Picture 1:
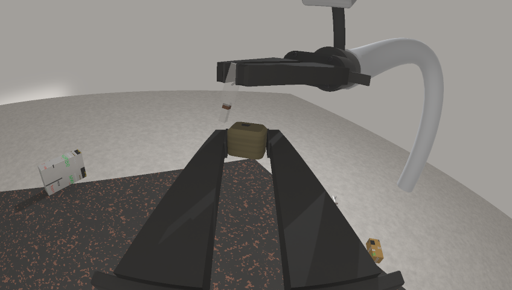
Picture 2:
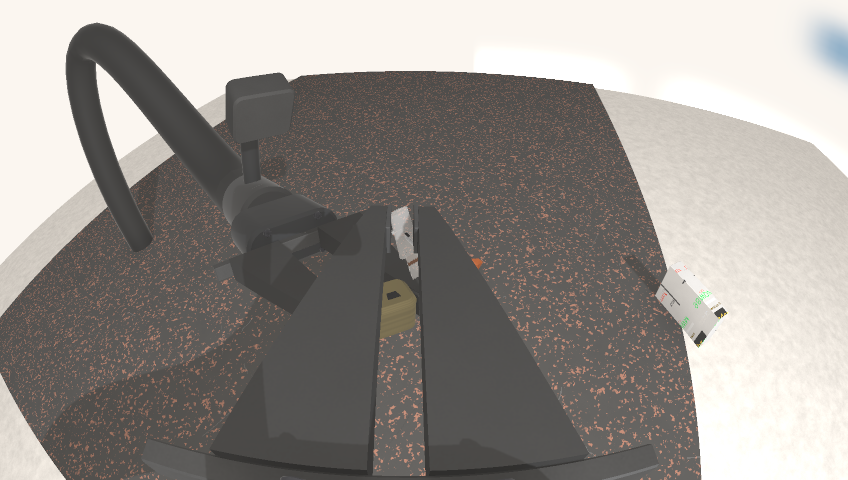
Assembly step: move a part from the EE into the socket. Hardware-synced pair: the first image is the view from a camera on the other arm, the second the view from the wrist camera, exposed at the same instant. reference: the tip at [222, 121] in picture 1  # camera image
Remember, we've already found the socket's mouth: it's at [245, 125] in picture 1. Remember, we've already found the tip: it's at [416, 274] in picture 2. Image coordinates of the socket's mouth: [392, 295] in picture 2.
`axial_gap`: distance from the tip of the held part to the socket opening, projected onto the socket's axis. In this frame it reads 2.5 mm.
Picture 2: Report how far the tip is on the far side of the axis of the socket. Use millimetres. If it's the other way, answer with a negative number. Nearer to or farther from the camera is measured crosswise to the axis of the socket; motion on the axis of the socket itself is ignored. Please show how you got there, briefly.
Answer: Picture 2: tip at [416, 274], socket at [392, 295]
Picture 1: tip at [222, 121], socket at [245, 125]
Let g be the gap along the axis, d the offset away from picture 2's camera, and s the offset to the right in picture 2
s ≈ 9.5 mm
In picture 2 it looks 8.4 mm out along the axis: 0.72 g + 0.7 d - 0.03 s = 8.4
In picture 1 it looks 1.8 mm out along the axis: 0.94 g - 0.26 d + 0.22 s = 1.8
Solving: g = 2.4 mm, d = 9.9 mm
So: +9.9
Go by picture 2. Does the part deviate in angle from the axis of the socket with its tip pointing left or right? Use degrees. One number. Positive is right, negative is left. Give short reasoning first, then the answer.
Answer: Tip at [416, 274]
30 mm back along its center line: [400, 219]
If it were straight, that would be at [418, 213]
The difference has a component of 18.2 px left
At about 2.72 px/mm, that's 18.2 / 2.72 = 6.7 mm
Its back end leans asin(6.7 / 30) = 13° that way, so its tip points right
So: +13
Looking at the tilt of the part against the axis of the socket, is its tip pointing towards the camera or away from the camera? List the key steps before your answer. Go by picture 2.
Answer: If it were straight, the part would be seen about 49° from end-on
It's seen about 44° from end-on
Its back end leans 49 - 44 = 5° towards the camera, so its tip points away from the camera
So: away
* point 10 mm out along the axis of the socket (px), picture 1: [246, 108]
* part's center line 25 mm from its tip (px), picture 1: [233, 79]
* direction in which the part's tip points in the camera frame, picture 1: [-0.29, 0.85, 0.45]
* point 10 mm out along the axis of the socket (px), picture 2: [392, 276]
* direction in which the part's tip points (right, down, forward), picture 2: [0.18, 0.74, 0.65]
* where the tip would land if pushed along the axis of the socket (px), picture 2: [416, 279]
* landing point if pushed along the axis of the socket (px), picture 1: [222, 125]
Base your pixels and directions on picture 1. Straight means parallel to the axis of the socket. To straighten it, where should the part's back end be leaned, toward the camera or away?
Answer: It should be leaned away from the camera.
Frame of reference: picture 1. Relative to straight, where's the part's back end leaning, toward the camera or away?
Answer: It's leaning toward the camera.
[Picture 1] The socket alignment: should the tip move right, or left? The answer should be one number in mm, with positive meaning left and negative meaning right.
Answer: -13.7
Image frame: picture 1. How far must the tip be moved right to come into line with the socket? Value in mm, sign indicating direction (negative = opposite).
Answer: +13.7
